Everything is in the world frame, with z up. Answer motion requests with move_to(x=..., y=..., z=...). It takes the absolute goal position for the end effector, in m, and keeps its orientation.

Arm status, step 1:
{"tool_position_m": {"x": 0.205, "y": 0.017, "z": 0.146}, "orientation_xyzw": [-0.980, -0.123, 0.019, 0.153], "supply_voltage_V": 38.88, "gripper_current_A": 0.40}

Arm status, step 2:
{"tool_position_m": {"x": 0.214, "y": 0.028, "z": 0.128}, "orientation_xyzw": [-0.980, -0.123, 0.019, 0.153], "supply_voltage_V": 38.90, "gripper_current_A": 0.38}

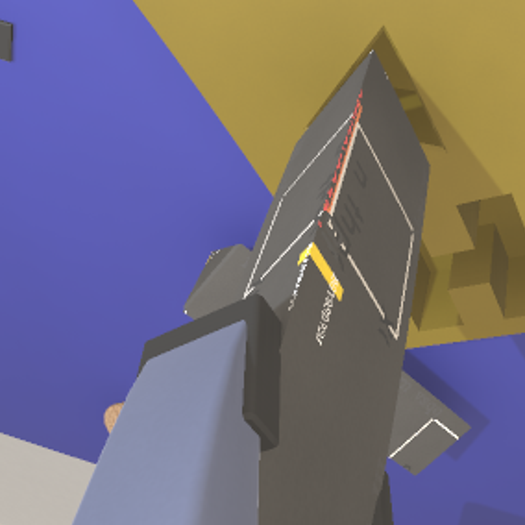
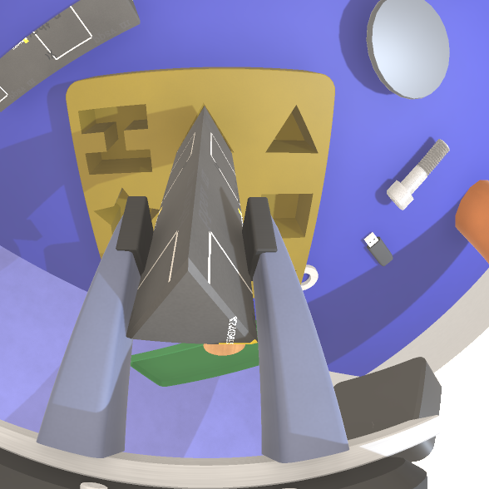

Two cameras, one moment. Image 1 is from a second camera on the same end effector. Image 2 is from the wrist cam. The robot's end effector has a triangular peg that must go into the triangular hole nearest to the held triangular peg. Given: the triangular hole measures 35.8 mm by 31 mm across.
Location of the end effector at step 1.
{"x": 0.205, "y": 0.017, "z": 0.146}
